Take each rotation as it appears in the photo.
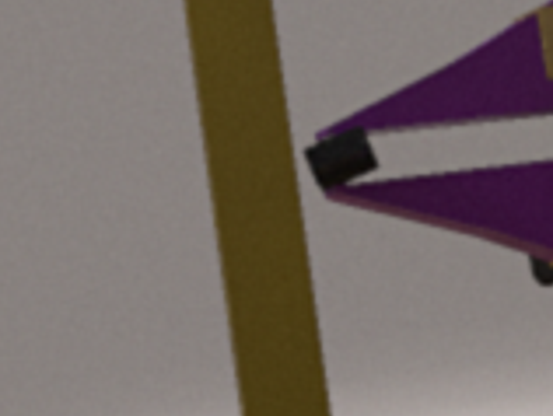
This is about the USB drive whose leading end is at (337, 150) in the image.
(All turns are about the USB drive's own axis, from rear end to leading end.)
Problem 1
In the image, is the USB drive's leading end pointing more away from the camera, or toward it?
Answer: toward
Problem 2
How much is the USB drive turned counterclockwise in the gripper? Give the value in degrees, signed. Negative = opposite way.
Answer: 15
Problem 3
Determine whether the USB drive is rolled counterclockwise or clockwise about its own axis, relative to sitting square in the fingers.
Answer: counterclockwise
